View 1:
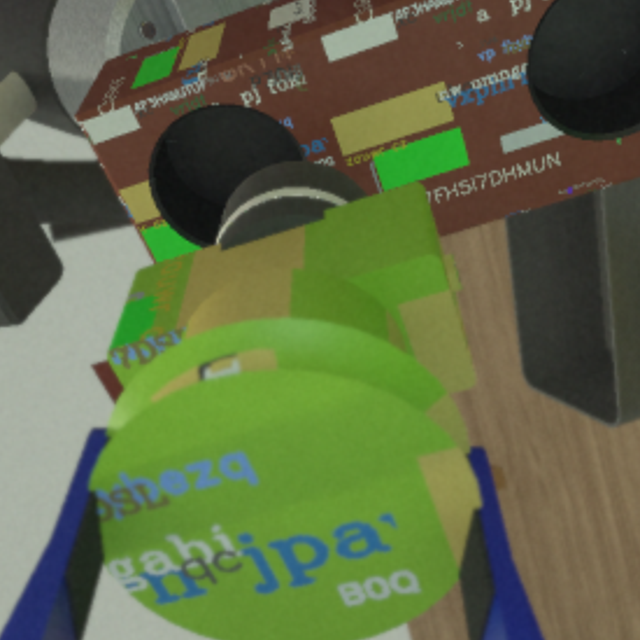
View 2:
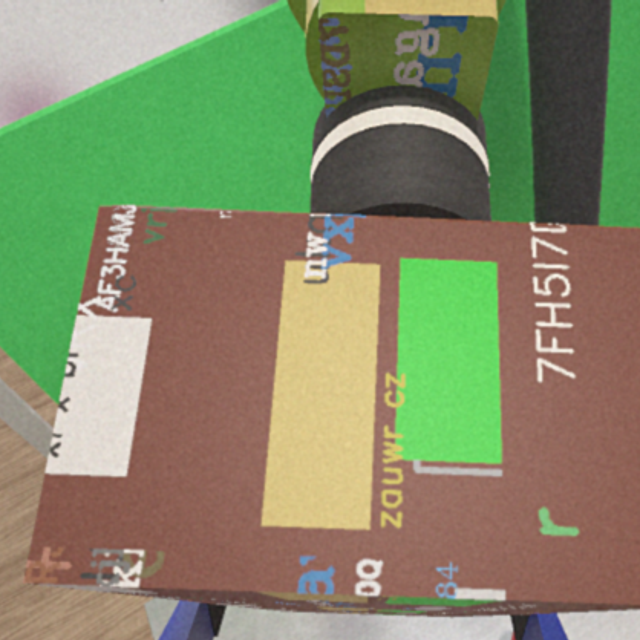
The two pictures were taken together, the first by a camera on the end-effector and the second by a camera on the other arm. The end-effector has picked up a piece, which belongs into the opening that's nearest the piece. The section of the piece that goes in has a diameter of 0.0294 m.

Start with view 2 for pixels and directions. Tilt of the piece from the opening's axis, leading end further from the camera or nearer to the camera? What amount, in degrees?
0°
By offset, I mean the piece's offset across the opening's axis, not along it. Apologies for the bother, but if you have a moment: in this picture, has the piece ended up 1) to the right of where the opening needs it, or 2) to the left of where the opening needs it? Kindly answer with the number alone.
1
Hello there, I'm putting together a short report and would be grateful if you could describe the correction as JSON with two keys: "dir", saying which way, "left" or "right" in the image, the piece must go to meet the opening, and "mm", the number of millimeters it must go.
{"dir": "left", "mm": 5.0}
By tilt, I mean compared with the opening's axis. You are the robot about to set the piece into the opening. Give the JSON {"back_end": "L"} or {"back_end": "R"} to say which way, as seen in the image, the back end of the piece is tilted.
{"back_end": "L"}
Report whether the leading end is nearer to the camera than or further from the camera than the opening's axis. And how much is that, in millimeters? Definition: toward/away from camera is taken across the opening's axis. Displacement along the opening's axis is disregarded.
further, 13.5 mm
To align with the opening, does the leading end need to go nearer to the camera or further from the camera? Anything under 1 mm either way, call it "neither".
nearer
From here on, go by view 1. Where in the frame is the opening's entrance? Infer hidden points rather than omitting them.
[230, 183]
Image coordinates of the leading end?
[300, 232]
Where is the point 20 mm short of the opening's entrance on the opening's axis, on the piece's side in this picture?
[222, 231]
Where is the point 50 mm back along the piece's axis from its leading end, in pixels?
[291, 400]
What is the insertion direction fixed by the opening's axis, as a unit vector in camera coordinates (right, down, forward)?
[-0.02, -0.60, 0.80]
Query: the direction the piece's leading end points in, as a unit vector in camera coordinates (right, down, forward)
[0.00, -0.58, 0.81]
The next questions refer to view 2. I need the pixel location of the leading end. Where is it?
[400, 264]
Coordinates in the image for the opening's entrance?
[362, 333]
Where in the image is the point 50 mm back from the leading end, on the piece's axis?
[397, 27]
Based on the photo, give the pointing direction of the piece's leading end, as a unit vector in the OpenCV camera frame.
[0.00, 0.96, -0.27]
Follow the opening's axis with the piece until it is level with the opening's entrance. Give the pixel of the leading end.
[397, 378]
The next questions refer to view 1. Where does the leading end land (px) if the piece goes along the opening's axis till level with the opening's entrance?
[301, 184]
